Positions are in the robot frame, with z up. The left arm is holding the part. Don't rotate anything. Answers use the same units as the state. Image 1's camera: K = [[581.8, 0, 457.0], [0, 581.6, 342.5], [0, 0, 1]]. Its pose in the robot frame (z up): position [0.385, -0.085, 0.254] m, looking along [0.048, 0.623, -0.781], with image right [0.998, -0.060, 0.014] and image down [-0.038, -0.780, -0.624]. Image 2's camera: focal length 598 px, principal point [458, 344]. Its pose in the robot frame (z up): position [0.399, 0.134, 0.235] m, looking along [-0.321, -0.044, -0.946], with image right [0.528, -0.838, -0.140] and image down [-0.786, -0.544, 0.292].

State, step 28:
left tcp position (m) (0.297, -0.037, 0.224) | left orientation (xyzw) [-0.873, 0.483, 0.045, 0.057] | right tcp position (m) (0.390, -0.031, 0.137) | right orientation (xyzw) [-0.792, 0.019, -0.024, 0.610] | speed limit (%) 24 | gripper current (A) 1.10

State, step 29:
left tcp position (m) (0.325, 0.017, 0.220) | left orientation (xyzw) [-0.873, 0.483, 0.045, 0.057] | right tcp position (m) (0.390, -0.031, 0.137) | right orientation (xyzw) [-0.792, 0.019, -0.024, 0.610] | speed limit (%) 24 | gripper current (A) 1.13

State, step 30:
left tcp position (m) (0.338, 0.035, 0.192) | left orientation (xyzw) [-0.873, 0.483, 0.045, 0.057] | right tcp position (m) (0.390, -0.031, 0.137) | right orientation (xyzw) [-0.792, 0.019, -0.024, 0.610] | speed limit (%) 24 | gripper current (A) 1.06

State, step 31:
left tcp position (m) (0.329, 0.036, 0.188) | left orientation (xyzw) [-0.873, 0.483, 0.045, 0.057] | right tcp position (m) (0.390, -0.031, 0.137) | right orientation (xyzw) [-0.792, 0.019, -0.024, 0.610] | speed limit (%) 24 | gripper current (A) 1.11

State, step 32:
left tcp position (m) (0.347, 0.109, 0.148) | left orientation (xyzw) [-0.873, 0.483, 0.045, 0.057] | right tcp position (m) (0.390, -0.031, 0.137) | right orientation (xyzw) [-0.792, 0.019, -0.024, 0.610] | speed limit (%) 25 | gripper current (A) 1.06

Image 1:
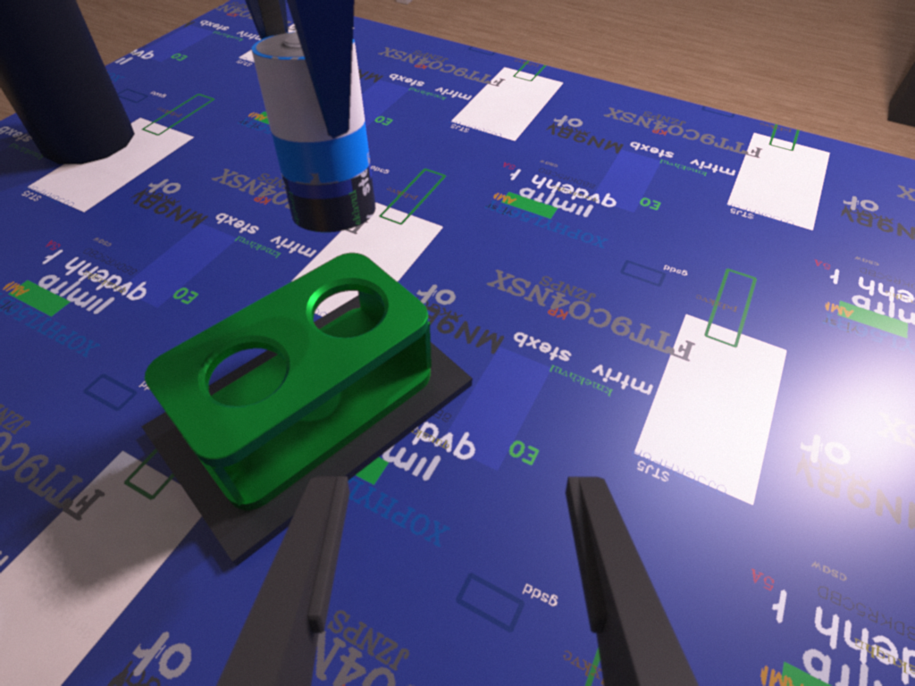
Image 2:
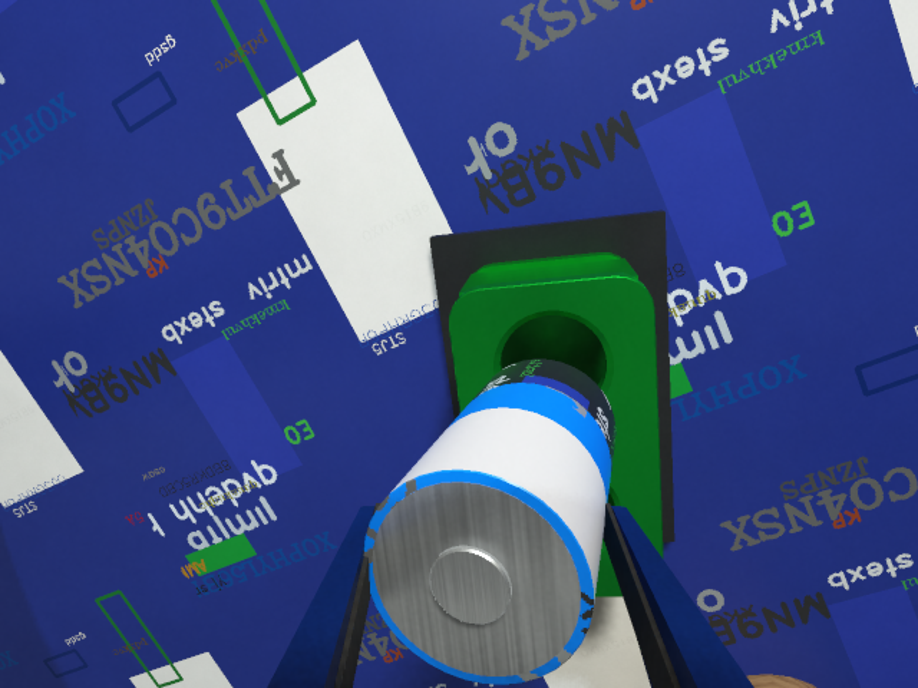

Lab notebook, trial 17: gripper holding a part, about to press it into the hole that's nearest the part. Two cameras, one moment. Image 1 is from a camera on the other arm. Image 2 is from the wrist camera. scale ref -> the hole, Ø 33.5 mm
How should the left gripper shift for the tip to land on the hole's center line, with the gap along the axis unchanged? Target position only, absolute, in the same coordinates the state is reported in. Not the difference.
(0.346, 0.105, 0.148)
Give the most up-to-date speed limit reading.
25%
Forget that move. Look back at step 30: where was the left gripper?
(0.338, 0.035, 0.192)
